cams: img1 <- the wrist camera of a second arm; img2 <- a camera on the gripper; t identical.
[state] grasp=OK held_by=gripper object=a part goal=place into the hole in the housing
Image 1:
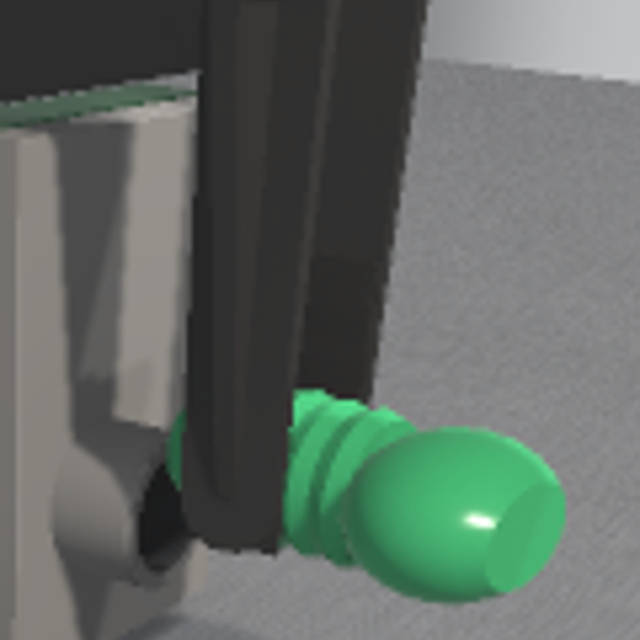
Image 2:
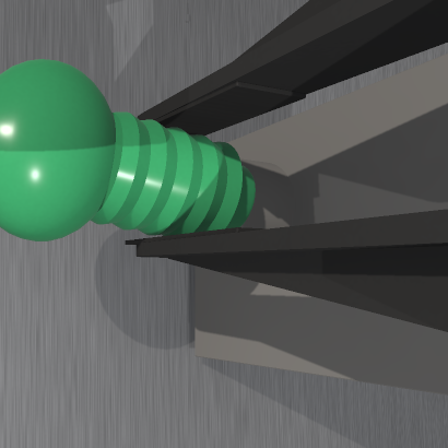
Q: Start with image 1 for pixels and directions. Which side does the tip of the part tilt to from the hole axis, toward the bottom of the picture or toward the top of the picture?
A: Up
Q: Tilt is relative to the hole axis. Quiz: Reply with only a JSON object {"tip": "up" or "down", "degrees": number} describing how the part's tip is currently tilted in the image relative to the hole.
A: {"tip": "up", "degrees": 2.5}
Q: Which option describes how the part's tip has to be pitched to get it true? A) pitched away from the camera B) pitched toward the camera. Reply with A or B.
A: B
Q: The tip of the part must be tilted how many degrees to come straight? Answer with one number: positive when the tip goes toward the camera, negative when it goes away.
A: +7.0°
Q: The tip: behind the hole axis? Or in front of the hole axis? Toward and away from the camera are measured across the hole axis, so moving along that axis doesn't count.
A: In front
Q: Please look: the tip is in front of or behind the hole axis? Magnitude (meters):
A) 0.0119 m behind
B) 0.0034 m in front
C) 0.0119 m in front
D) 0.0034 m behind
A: B
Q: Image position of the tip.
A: (198,441)
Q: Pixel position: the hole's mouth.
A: (170,513)
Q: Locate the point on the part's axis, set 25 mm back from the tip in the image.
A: (337,481)
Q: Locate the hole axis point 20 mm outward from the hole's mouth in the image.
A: (285,542)
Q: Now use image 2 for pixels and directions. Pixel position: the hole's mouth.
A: (212,206)
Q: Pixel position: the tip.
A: (231,200)
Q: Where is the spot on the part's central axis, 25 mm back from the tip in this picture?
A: (132,174)
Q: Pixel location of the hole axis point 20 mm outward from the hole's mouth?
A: (140,199)
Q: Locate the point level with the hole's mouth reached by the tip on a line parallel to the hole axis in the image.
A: (245,201)
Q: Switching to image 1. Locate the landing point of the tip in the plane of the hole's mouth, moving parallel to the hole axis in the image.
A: (176,436)
